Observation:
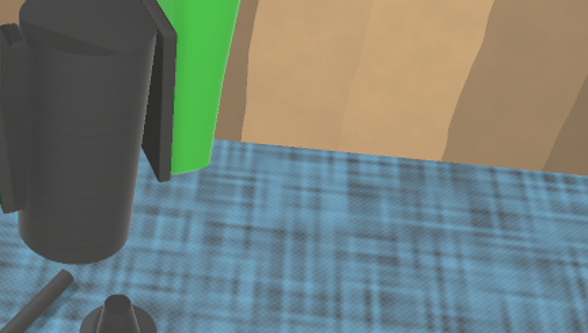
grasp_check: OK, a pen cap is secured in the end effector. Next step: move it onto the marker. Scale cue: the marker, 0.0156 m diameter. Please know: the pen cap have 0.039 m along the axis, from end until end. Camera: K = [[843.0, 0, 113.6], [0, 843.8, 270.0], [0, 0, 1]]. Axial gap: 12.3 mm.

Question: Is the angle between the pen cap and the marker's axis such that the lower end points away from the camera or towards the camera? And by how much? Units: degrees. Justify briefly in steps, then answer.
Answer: Lower end at (73, 225)
30 mm back along its center line: (84, 72)
If it were straight, that would be at (63, 75)
The difference has a component of 2.7 px away from the camera
At about 4.02 px/mm, that's 2.7 / 4.02 = 0.7 mm
Its rear end leans asin(0.7 / 30) = 1° that way, so its lower end points towards the camera
So: Towards, 1 degree
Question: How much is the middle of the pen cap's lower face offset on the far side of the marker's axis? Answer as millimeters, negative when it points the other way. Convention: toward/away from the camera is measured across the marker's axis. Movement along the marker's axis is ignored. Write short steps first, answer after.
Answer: Lower end at (73, 225), marker at (117, 304)
Gap along the axis ≈ 12.3 mm
Pushed straight on, it lands at (77, 275)
Its miss has a component of 30.7 px away from the camera
Scale that way ≈ 4.24 px/mm
Offset = 30.7 / 4.24 = 7.2 mm
So: 7.2
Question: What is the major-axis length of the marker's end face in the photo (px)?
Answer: 27 px
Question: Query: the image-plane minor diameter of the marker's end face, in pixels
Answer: 20 px
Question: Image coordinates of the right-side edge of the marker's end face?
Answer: (131, 303)
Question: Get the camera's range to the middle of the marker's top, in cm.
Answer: 14.7 cm
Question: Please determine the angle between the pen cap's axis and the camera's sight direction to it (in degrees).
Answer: 47 degrees
